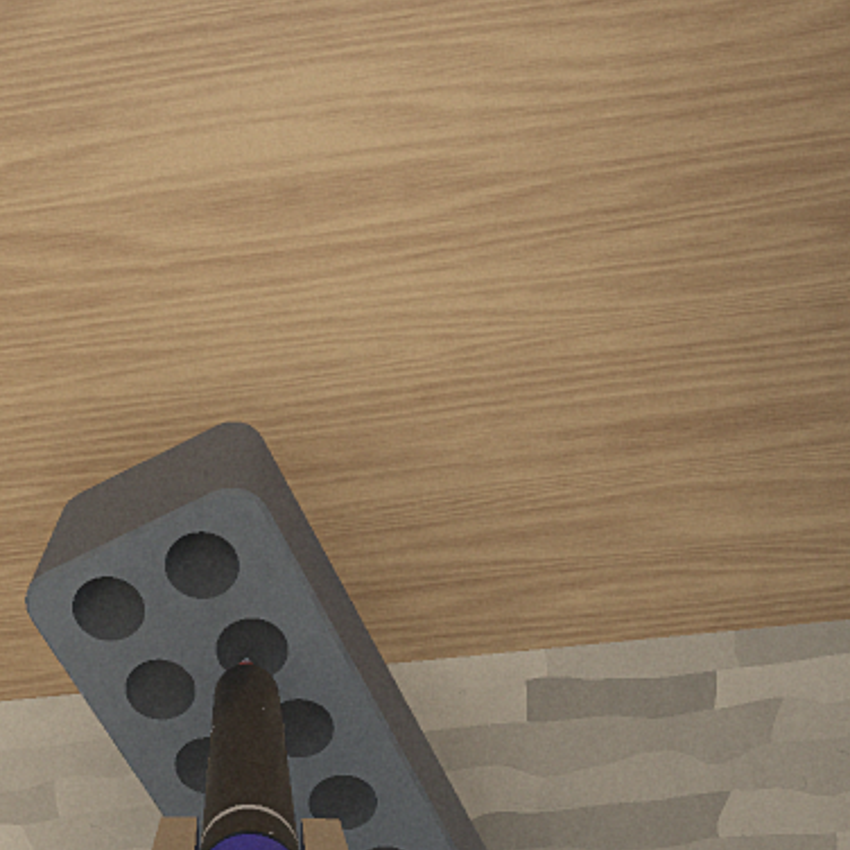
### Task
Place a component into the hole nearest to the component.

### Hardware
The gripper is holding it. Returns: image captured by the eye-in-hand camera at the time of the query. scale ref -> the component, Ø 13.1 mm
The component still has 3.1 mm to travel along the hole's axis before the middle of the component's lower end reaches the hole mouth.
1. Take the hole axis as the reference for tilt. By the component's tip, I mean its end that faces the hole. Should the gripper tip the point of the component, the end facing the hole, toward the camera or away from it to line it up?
Toward the camera

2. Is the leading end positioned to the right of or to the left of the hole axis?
Left

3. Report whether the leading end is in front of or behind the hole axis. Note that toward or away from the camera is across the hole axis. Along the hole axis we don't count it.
Behind
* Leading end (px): (246, 661)
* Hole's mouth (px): (251, 649)
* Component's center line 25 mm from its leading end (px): (246, 697)
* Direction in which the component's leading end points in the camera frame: [0.05, -0.07, 1.00]
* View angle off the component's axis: 16 deg
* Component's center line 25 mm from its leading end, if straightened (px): (246, 730)
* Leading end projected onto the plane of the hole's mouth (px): (246, 654)
